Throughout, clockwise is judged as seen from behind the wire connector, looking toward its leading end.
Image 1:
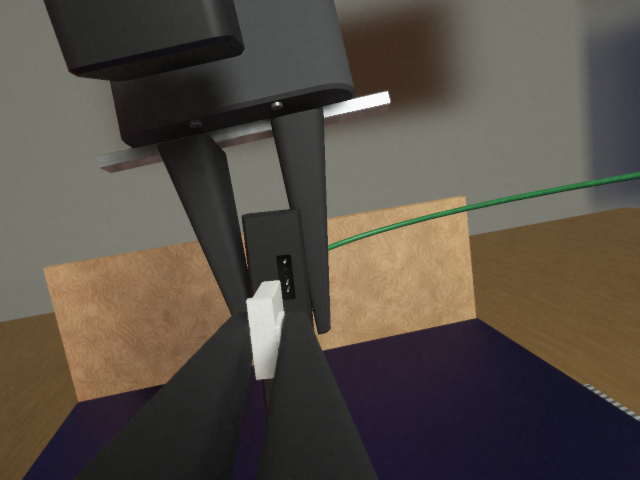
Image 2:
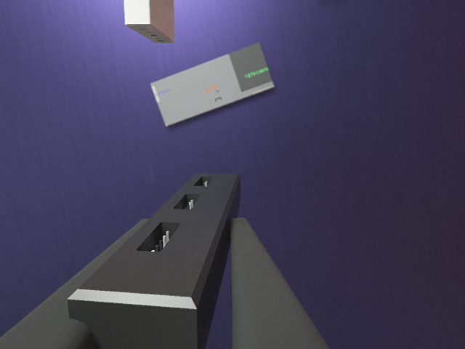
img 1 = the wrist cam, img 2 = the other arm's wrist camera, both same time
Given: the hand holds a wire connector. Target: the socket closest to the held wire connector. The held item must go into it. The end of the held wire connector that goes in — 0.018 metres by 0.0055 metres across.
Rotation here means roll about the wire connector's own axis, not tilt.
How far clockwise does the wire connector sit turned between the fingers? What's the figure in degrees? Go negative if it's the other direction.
-5
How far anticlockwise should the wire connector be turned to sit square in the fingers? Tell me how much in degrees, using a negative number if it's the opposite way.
-5
